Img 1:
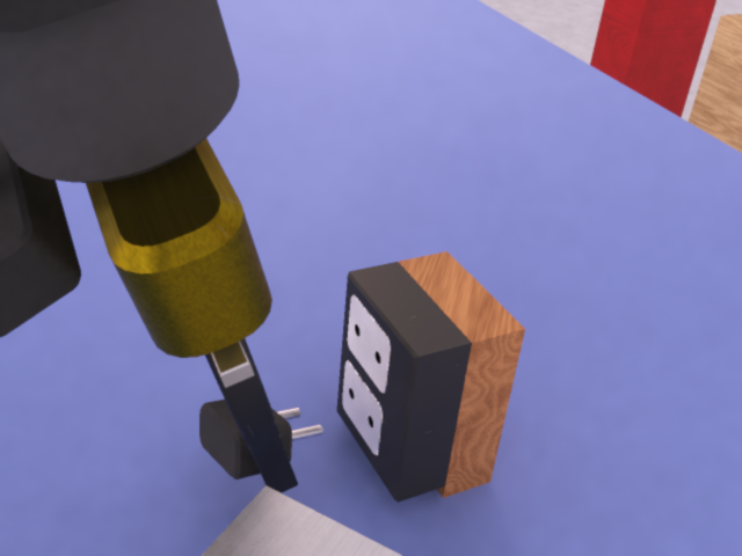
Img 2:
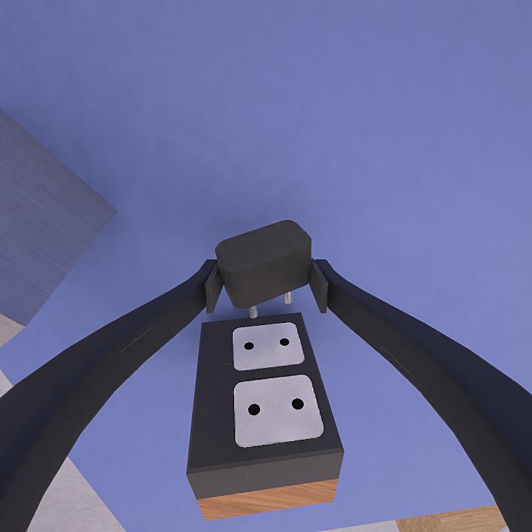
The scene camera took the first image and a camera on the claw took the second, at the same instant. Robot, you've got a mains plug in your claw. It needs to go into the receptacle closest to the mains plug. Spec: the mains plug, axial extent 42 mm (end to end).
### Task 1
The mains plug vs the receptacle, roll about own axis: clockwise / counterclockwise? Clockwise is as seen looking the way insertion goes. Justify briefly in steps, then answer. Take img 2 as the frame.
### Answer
Across its tip, its midline runs from [249, 316] to [291, 299]
Matched to the receptacle, that would run from [248, 311] to [293, 304]
So it's rolled about 17° counterclockwise
=> Counterclockwise
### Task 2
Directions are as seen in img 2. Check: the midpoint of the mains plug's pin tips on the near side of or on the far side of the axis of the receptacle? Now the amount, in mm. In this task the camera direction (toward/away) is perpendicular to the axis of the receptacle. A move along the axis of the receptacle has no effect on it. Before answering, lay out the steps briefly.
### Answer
Img 2: tip at [271, 308], receptacle at [266, 344]
Img 1: tip at [309, 420], receptacle at [361, 407]
Let g be the gap along the axis, d the offset away from img 2's camera, and s the offset to the right in img 2
s ≈ 2.9 mm
In img 2 it looks 17.1 mm out along the axis: 0.66 g + 0.75 d - 0.01 s = 17.1
In img 1 it looks 22.4 mm out along the axis: 0.93 g + 0.29 d + 0.23 s = 22.4
Solving: g = 22.4 mm, d = 3.1 mm
=> Far side, 3.1 mm
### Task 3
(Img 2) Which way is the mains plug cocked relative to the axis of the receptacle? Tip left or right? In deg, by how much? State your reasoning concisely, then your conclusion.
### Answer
Tip at [271, 308]
30 mm back along its center line: [265, 264]
If it were straight, that would be at [269, 257]
The difference has a component of 4.0 px left
At about 2.29 px/mm, that's 4.0 / 2.29 = 1.7 mm
Its back end leans asin(1.7 / 30) = 3° that way, so its tip points right
=> Right, 3°
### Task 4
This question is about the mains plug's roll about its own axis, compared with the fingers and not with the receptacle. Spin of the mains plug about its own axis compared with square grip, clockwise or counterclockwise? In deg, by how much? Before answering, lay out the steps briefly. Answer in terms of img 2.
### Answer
Across its tip, its midline runs from [249, 316] to [291, 299]
Square in the fingers, that would run from [247, 309] to [294, 306]
So it's rolled about 24° counterclockwise
=> Counterclockwise, 24°
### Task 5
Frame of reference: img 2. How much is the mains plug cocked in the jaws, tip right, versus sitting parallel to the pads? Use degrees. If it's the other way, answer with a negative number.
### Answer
5
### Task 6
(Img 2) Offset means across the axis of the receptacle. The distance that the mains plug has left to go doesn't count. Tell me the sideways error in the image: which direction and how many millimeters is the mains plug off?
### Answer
Right, 2.9 mm
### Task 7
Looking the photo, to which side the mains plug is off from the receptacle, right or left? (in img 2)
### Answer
Right
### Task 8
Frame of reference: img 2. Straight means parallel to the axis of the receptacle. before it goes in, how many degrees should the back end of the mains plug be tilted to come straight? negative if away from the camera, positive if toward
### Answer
-9°
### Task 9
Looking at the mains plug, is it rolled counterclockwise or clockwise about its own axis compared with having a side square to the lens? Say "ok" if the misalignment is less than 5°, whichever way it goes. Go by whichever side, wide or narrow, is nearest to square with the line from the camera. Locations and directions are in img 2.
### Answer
Counterclockwise
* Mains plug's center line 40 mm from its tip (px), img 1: [222, 439]
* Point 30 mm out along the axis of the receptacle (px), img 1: [296, 425]
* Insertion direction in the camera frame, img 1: [0.89, -0.19, 0.41]
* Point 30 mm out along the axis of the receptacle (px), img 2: [264, 300]
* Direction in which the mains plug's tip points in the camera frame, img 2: [0.09, 0.74, 0.67]
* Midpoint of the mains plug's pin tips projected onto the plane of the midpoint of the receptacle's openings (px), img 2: [272, 339]
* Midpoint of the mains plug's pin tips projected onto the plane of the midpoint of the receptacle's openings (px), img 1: [357, 407]
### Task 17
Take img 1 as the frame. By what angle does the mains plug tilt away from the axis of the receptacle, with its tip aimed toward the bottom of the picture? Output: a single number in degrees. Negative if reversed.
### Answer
3
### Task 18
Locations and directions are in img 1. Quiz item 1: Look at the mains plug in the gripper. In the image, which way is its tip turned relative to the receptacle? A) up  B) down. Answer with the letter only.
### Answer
B
